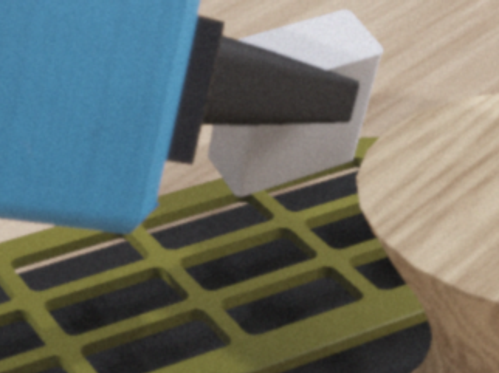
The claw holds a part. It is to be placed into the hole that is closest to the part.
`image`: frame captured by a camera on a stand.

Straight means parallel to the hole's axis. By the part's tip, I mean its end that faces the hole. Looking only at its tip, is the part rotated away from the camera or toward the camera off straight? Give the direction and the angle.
Away from the camera, 15°
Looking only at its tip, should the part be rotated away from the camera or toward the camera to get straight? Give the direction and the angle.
Toward the camera, 15°
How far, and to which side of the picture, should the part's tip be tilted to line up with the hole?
8° to the right
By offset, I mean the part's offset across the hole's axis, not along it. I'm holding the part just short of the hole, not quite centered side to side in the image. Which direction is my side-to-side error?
Leftward.
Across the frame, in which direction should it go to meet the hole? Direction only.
right
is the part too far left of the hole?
yes
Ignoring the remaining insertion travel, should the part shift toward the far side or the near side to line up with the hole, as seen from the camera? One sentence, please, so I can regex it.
It should shift toward the far side.
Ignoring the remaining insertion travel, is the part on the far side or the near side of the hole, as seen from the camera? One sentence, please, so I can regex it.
It is on the near side.
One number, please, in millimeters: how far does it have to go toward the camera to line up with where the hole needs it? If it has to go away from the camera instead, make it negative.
-2.3 mm
